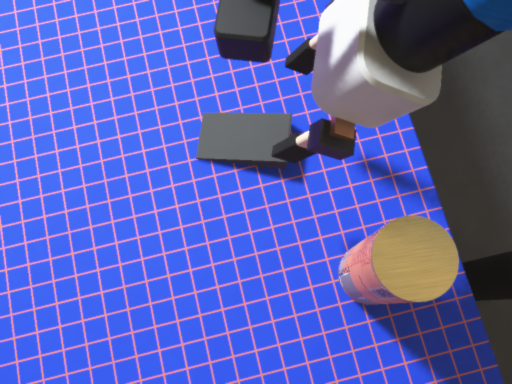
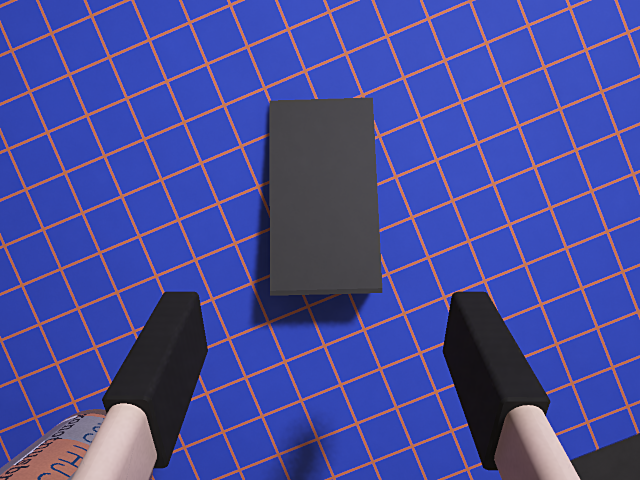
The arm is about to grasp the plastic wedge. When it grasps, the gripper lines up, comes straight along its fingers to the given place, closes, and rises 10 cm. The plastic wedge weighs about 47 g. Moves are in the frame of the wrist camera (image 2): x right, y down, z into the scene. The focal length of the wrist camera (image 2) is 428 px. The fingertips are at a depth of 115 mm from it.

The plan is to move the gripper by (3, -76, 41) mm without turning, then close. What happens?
The fingers miss it, and close on air.

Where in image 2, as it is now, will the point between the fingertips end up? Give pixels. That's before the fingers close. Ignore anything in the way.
(331, 92)

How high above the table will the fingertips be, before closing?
40 mm
